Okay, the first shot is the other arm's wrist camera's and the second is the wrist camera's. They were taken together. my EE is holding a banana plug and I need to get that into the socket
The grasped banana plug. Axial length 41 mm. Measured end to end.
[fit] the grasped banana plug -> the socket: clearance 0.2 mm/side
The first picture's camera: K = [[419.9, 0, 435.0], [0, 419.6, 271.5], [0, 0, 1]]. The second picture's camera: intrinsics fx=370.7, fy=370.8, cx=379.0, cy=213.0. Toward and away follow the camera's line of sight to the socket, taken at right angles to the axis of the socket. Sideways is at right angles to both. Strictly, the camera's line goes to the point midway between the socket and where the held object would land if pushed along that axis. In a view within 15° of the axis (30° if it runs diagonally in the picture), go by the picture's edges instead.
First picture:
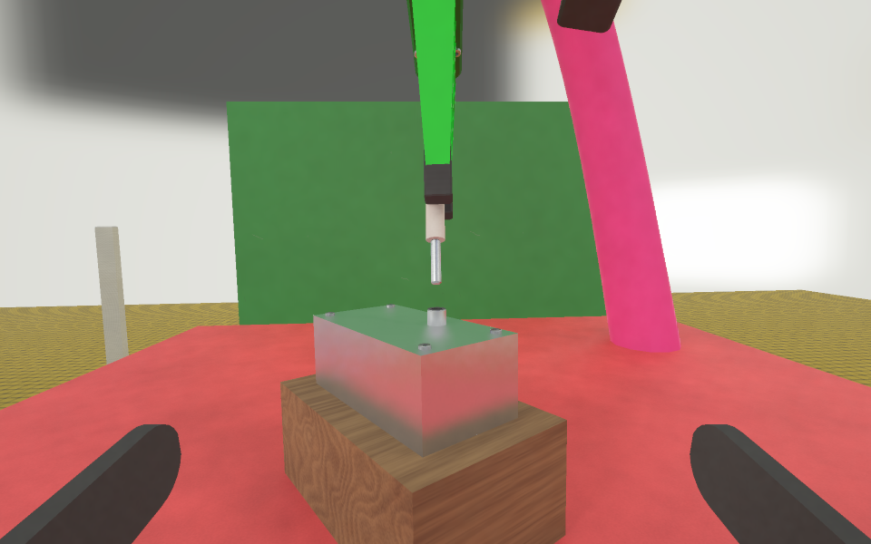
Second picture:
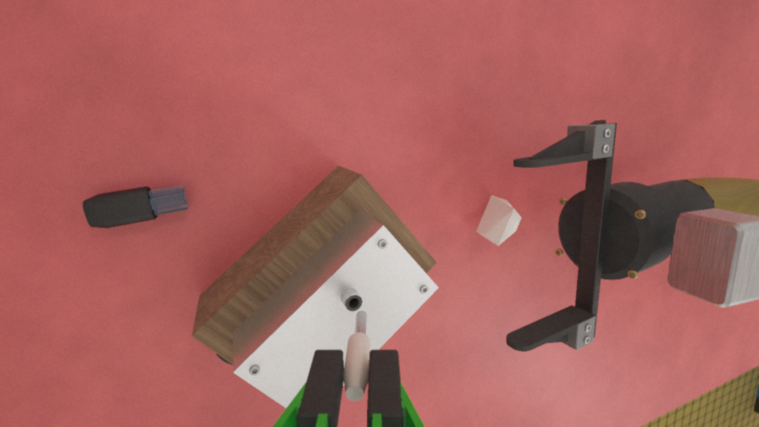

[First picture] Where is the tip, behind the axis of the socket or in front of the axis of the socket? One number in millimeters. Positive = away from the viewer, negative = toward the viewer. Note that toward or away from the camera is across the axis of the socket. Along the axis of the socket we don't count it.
0
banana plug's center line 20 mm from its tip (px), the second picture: [358, 346]

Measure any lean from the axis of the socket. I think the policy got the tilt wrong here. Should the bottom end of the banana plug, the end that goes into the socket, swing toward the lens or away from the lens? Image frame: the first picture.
away
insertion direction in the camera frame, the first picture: [0.01, 1.00, 0.09]
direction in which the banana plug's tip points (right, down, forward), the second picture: [0.00, -0.25, 0.97]
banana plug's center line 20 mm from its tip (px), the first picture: [435, 235]
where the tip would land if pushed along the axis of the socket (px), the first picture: [436, 308]
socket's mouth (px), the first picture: [436, 308]
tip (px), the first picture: [436, 283]
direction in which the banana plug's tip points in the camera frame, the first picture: [0.01, 0.96, -0.27]
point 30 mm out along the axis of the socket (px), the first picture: [435, 231]
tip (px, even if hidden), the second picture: [361, 314]
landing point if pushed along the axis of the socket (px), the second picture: [354, 303]
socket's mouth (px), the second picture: [353, 303]
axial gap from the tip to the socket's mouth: 10 mm

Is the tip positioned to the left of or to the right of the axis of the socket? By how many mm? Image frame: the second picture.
0 mm
